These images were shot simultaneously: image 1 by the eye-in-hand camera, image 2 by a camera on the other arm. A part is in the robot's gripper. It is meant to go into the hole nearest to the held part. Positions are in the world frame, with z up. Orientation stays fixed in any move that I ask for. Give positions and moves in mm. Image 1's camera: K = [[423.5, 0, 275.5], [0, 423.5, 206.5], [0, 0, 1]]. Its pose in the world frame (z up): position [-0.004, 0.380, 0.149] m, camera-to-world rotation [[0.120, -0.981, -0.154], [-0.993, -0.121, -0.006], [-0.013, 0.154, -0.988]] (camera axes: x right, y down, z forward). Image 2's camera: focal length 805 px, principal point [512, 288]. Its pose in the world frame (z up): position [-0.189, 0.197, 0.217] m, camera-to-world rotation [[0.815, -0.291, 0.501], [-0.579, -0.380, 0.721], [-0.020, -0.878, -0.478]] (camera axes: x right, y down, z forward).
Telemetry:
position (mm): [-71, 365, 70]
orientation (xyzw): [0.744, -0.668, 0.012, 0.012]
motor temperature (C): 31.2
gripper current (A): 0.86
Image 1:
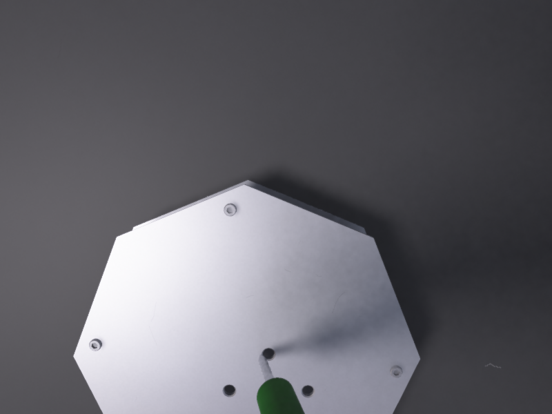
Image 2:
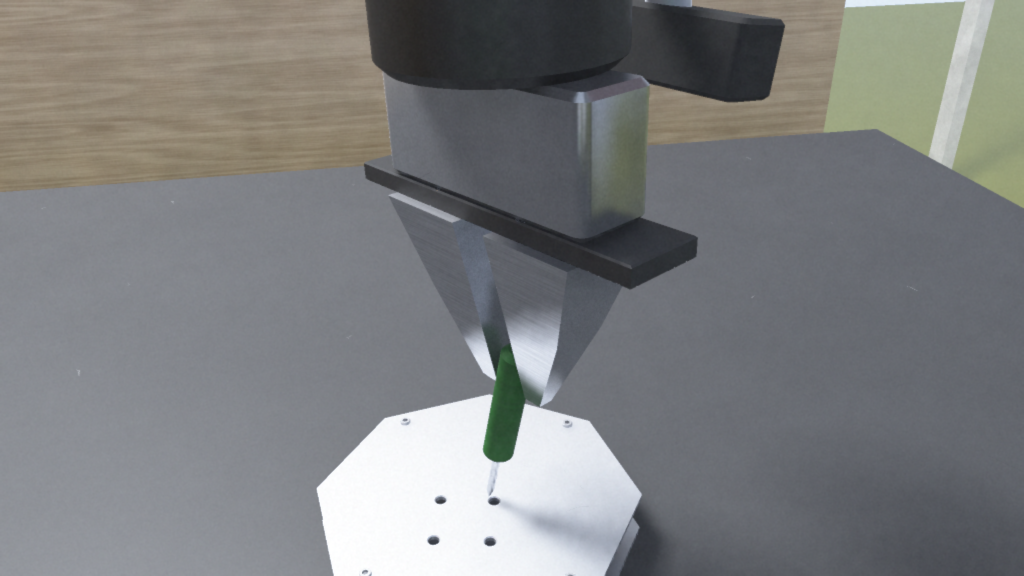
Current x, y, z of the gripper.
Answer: [-71, 365, 70]
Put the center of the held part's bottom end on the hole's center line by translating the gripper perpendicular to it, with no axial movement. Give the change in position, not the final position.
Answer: [0, -3, 0]
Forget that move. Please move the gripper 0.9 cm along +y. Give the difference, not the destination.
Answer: [0, 9, 0]
